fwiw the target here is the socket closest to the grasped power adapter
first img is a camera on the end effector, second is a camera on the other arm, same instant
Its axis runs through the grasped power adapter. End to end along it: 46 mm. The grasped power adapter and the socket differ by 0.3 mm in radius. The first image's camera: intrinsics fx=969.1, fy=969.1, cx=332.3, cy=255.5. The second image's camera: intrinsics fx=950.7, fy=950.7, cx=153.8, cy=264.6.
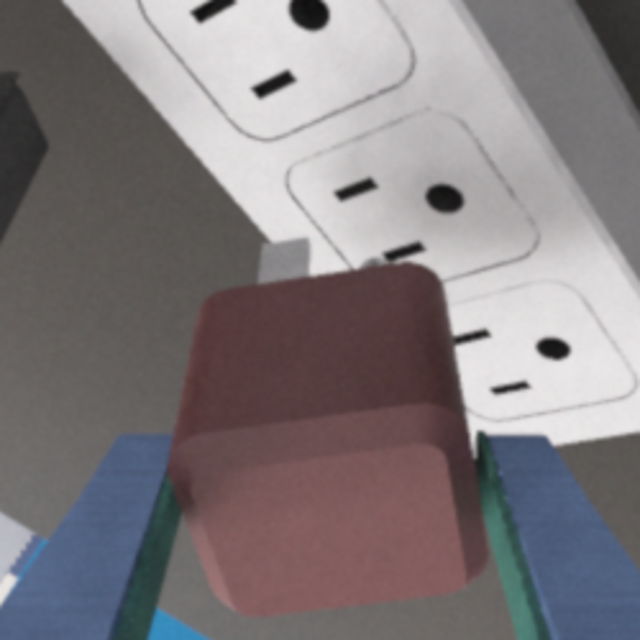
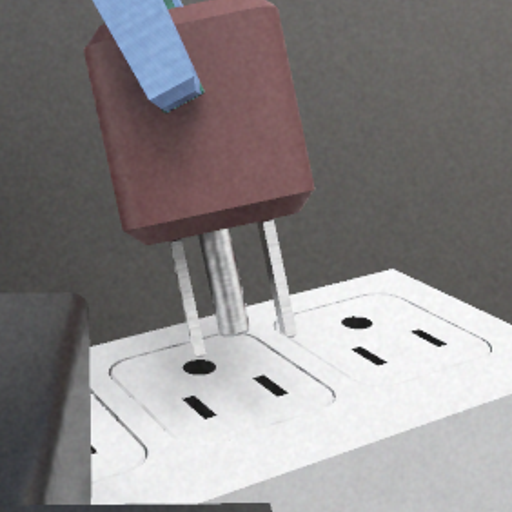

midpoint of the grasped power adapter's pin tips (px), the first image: (333, 276)
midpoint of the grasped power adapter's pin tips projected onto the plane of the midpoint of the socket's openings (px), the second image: (240, 408)

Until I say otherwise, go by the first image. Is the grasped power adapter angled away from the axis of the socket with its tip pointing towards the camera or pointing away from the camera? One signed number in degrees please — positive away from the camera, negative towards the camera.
16

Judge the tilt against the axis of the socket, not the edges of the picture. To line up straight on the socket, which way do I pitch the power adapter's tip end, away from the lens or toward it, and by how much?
Toward the lens, 16°

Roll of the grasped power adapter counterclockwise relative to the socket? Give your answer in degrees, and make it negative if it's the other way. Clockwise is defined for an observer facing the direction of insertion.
-24

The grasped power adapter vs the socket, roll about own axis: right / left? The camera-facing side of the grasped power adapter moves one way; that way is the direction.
right
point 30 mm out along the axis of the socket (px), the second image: (215, 199)

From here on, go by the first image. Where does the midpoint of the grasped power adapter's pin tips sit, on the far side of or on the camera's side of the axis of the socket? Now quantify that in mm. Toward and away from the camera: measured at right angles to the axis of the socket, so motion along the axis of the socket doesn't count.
5.7 mm to the far side

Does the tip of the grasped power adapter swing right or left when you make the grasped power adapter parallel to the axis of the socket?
right

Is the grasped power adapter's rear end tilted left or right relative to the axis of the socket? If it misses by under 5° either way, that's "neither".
right
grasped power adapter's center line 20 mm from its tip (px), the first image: (333, 369)
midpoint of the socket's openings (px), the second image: (218, 382)
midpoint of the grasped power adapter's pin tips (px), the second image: (240, 339)
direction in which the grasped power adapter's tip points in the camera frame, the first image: [0.00, -0.53, 0.85]
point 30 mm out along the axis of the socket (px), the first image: (353, 374)
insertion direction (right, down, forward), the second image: [0.04, 0.93, 0.37]
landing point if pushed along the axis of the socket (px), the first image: (355, 221)
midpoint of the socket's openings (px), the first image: (409, 211)
